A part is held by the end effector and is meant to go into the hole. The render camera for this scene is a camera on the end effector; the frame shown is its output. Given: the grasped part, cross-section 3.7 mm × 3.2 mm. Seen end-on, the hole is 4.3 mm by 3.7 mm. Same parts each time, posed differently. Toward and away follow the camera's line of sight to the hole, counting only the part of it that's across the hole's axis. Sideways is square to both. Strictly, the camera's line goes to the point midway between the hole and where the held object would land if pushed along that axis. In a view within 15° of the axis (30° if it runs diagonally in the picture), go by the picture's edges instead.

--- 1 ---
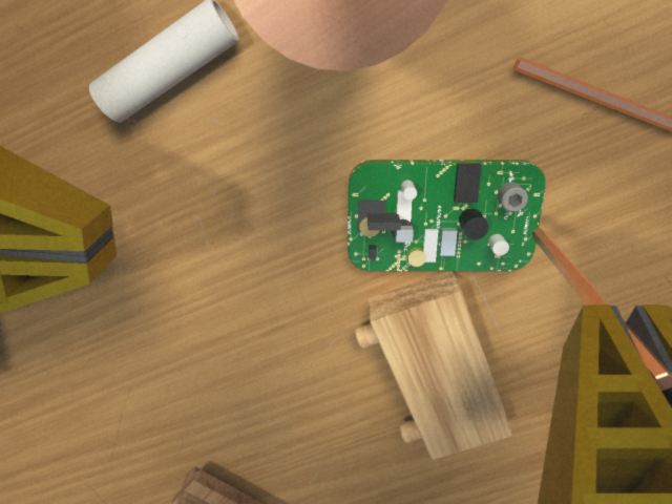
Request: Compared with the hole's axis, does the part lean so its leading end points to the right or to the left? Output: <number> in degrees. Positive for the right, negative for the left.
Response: 0.7

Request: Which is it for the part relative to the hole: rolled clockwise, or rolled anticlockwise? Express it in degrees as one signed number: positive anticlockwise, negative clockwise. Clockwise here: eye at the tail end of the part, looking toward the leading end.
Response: -2.5

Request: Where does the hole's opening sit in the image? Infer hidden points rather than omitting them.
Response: [515, 200]

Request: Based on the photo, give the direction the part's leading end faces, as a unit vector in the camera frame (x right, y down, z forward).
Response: [0.01, -0.41, 0.91]

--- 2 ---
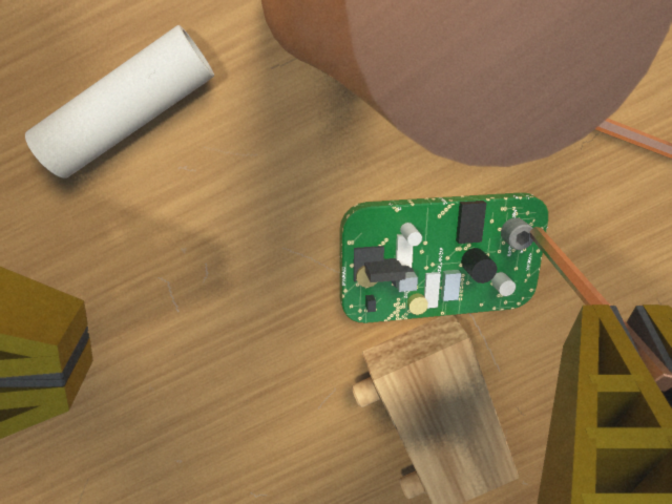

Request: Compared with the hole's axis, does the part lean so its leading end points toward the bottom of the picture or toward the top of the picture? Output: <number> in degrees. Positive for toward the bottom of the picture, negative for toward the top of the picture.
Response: -6.3

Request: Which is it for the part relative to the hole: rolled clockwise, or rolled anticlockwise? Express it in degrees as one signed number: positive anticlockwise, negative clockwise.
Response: 16.3

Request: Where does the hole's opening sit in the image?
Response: [522, 238]

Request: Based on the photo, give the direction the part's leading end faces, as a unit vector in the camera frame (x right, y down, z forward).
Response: [0.00, -0.42, 0.91]

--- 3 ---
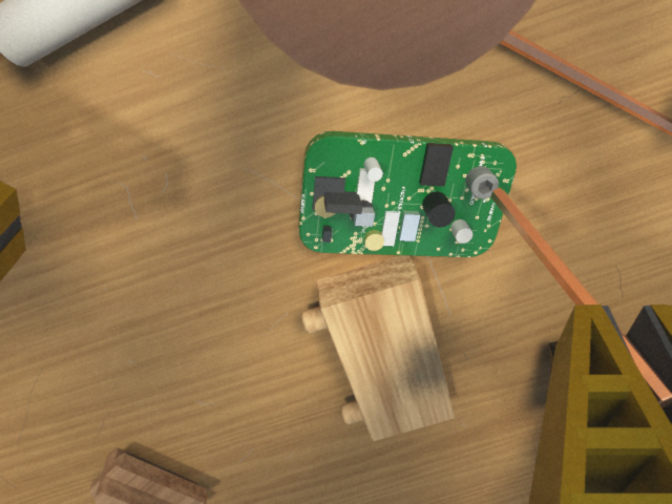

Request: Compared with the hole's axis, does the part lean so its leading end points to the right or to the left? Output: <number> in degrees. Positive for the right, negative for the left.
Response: 0.0

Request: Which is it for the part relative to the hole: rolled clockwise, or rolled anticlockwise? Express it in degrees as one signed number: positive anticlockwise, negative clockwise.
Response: -1.1

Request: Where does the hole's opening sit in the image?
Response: [485, 187]

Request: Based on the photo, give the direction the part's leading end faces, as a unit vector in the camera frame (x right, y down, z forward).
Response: [-0.24, -0.64, 0.73]

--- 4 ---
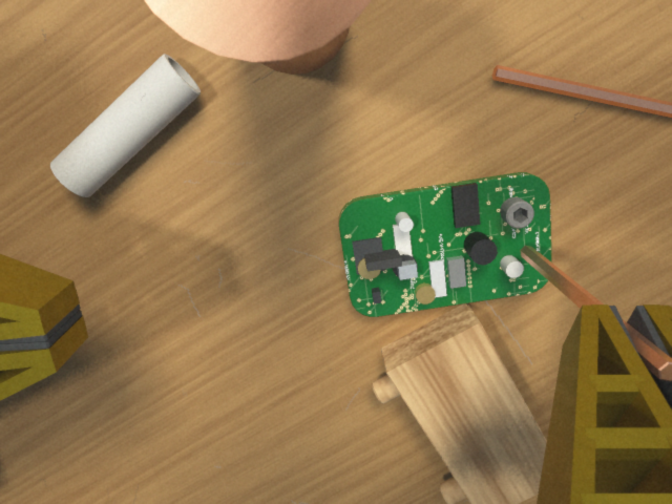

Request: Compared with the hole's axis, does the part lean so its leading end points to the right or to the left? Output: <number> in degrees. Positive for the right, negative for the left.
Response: 0.0

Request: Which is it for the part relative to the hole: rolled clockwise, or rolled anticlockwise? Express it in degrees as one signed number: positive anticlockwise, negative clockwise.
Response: 8.3

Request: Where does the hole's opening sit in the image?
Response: [520, 215]

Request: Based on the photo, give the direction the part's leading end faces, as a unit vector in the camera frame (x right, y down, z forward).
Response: [-0.04, -0.31, 0.95]

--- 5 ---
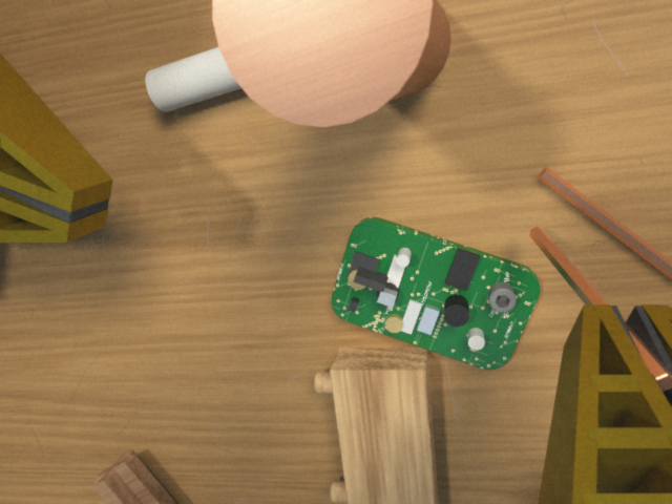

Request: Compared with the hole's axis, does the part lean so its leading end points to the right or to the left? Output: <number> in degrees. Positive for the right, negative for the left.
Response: -8.7

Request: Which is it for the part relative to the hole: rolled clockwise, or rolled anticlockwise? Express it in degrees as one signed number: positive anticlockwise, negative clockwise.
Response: 14.9

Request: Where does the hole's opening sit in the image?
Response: [502, 301]

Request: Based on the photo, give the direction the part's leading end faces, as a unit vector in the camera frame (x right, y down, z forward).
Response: [0.00, -0.42, 0.91]
